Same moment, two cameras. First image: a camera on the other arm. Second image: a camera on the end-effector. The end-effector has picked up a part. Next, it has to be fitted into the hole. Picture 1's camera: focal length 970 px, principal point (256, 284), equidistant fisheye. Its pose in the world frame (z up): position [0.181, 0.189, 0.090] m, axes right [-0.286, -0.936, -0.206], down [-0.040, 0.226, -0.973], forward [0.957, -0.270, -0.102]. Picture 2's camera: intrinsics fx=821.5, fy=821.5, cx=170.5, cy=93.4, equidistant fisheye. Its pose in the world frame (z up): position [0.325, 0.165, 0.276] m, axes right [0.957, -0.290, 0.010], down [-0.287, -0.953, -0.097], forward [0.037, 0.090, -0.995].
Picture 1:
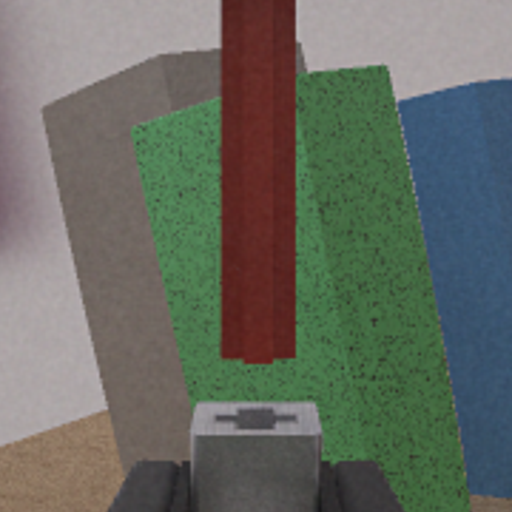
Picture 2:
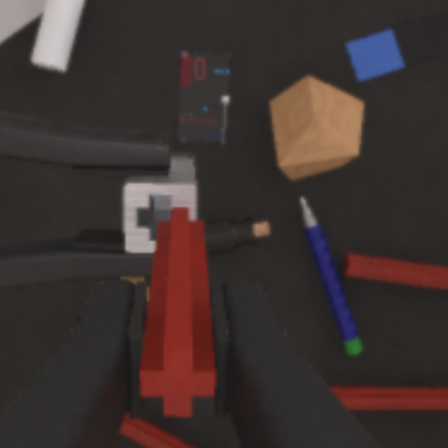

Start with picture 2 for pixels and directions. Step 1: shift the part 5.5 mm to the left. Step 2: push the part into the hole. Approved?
Yes. It's already straight, so go ahead.

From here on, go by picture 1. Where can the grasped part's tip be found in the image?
(258, 356)

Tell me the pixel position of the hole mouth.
(256, 417)

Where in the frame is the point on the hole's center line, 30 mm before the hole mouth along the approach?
(256, 220)

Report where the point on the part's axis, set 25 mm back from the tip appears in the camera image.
(257, 196)

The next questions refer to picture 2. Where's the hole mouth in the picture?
(160, 218)

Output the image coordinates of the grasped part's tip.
(180, 228)

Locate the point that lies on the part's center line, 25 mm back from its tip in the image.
(180, 257)

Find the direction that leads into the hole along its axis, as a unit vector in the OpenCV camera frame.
[0.01, -0.11, 0.99]

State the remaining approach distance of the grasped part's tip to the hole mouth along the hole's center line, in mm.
8.5 mm

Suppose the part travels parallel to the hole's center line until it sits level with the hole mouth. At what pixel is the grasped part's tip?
(180, 219)

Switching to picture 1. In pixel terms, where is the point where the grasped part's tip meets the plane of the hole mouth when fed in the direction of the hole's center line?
(257, 408)

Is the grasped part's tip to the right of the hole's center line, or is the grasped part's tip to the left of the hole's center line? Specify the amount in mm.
0.3 mm right
